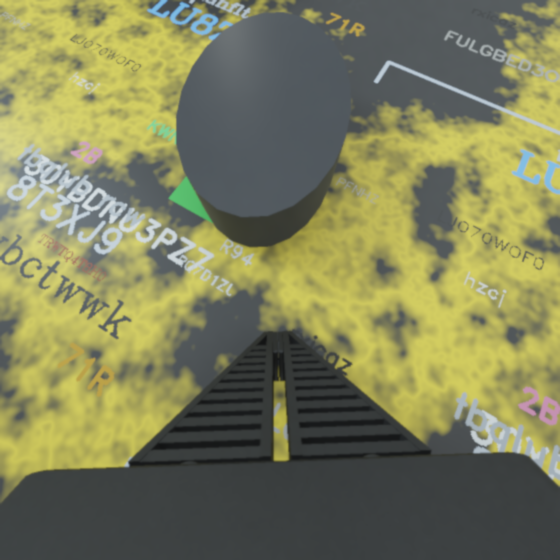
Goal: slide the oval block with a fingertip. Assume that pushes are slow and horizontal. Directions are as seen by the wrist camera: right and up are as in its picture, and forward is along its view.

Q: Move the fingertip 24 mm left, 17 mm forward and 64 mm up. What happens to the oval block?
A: It slides, and turns clockwise by about 10° (seen from above).

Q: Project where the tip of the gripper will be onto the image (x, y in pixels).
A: [232, 212]

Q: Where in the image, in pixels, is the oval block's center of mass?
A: [266, 129]

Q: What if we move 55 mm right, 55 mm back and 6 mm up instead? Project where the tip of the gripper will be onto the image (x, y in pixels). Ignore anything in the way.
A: [524, 384]
